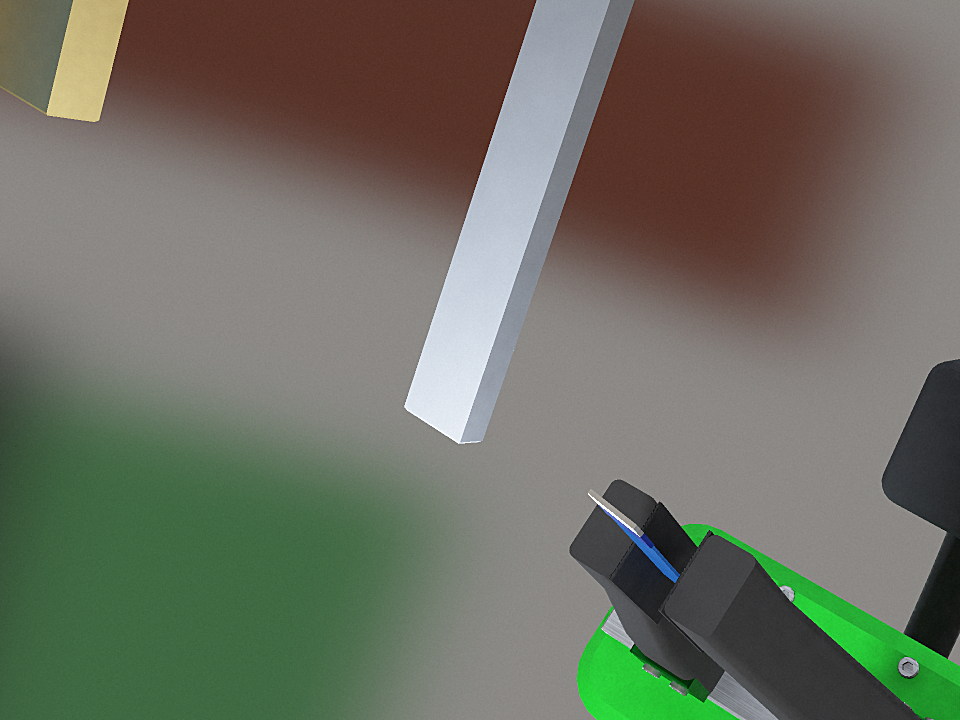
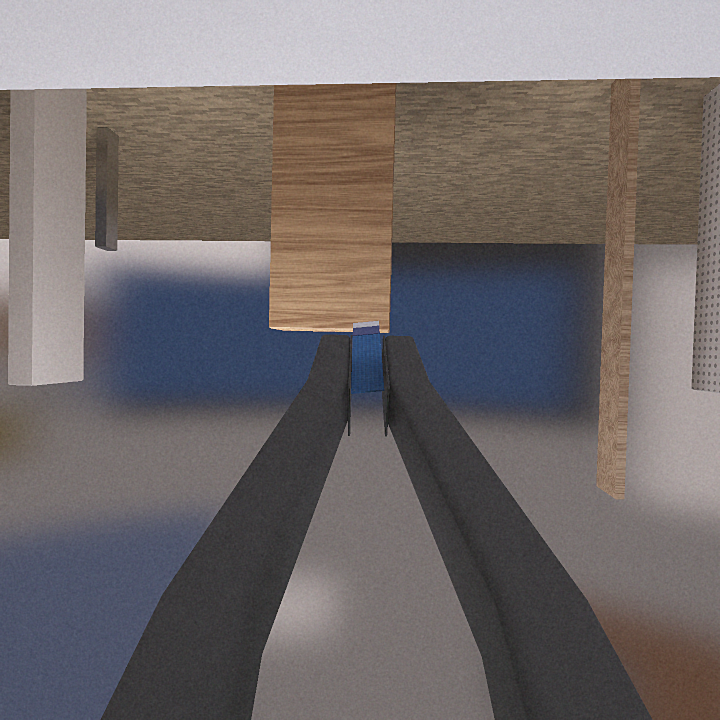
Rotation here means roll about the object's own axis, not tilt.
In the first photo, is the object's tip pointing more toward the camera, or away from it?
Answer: Toward
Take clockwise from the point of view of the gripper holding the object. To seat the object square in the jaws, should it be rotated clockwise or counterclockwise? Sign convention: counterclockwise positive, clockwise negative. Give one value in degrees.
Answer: -7
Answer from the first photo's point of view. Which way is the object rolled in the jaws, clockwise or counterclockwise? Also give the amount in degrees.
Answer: 7° clockwise
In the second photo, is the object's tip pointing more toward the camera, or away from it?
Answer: Away
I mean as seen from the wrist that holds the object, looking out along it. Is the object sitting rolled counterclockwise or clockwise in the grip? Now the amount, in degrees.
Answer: 7° counterclockwise
